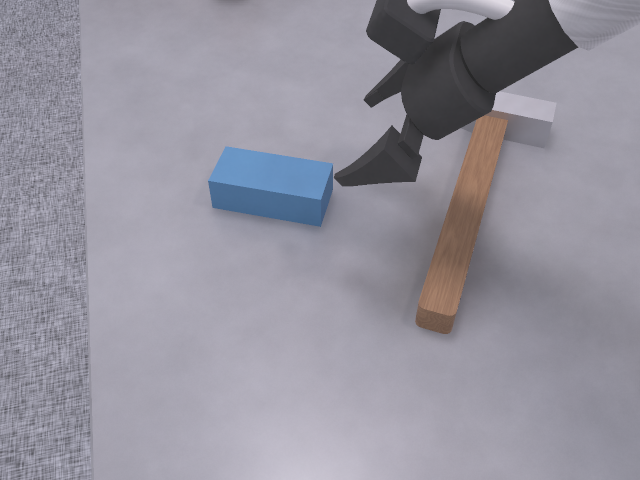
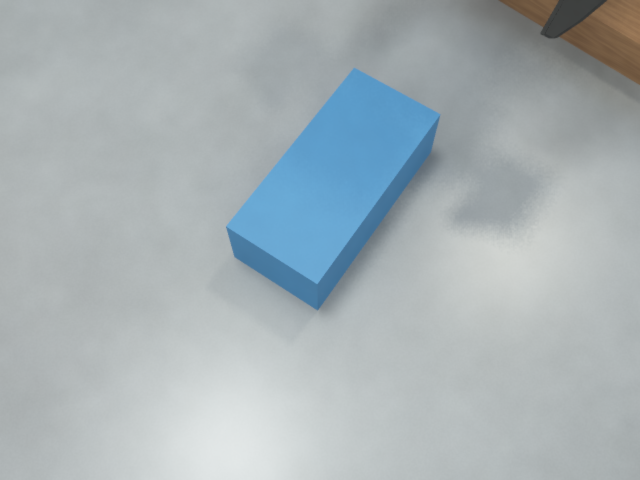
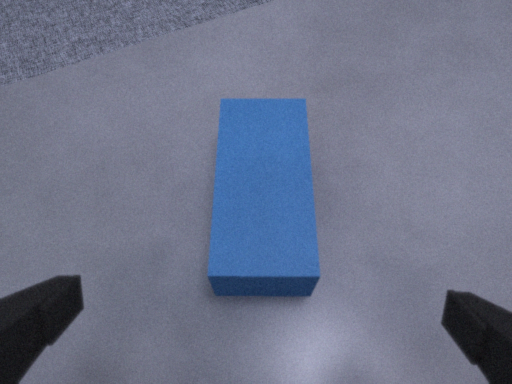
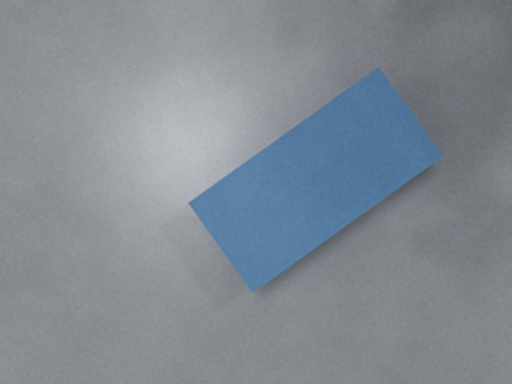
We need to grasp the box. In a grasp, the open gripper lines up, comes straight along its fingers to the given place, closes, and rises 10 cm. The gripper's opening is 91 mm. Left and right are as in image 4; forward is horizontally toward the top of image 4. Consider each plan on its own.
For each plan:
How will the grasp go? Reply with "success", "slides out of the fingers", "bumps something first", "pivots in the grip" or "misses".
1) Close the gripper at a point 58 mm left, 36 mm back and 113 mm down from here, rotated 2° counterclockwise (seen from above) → bumps something first
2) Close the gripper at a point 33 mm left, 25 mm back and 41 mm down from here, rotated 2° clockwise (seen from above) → misses
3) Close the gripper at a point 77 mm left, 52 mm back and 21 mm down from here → misses
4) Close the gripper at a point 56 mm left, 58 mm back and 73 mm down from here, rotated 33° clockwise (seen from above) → bumps something first
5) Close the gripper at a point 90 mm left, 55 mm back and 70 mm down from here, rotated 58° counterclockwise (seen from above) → bumps something first
